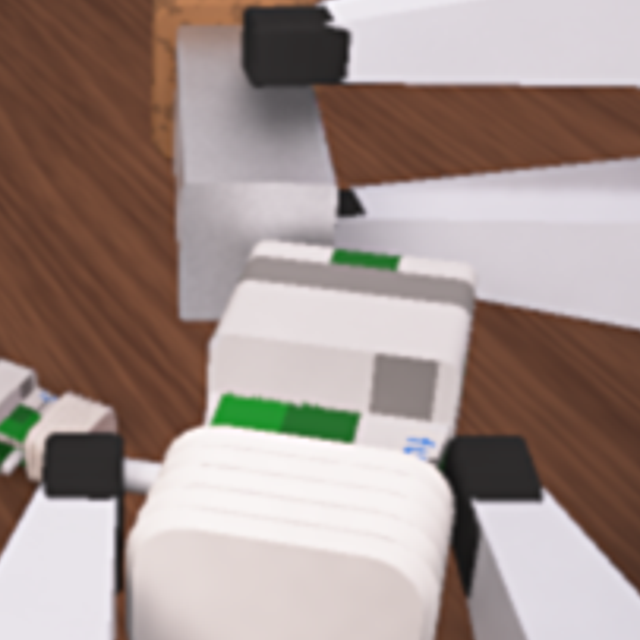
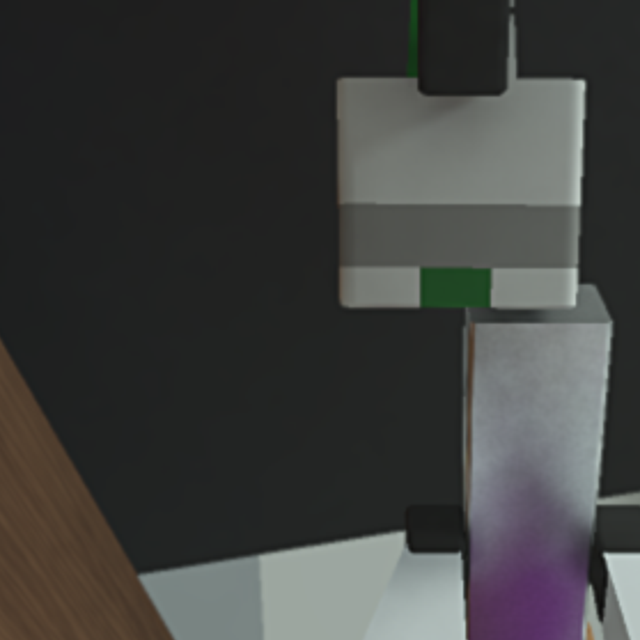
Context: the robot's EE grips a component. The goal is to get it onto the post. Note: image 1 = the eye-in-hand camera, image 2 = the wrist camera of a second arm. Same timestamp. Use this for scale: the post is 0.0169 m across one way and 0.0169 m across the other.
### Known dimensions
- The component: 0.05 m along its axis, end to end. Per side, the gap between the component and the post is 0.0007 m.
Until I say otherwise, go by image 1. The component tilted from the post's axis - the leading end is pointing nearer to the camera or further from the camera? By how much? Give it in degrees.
4° further
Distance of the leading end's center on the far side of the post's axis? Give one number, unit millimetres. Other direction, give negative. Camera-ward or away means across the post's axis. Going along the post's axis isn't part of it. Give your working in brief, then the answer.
Image 1: leading end at (355, 349), post at (256, 254)
Image 2: leading end at (455, 303), post at (535, 302)
Let g be the gap along the axis, d the offset away from image 1's camera, and s the offset to the right in image 1
s ≈ 9.1 mm
In image 1 it looks 12.1 mm out along the axis: 0.45 g + 0.89 d - 0.05 s = 12.1
In image 2 it looks -0.4 mm out along the axis: 0.96 g - 0.08 d - 0.26 s = -0.4
Solving: g = 3.1 mm, d = 12.5 mm
So: +12.5
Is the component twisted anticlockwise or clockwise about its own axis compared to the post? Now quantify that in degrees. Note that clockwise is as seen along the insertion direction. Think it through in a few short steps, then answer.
Across its leading end, its midline runs from (248, 336) to (465, 364)
Matched to the post, that would run from (248, 335) to (465, 364)
So it's rolled about 0°
So: 0°
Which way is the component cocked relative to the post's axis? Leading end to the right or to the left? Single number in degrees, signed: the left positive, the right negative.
-14
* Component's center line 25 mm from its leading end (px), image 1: (319, 469)
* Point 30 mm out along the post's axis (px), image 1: (273, 396)
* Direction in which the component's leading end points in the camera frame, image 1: [0.26, -0.55, 0.79]
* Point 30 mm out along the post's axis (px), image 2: (548, 37)
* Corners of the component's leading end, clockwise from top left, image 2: (338, 306), (353, 300), (551, 301), (578, 308)
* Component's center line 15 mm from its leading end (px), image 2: (457, 164)
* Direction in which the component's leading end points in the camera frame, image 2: [-0.01, 0.97, 0.25]
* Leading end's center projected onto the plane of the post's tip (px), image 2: (454, 331)
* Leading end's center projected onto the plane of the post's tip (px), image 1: (352, 335)
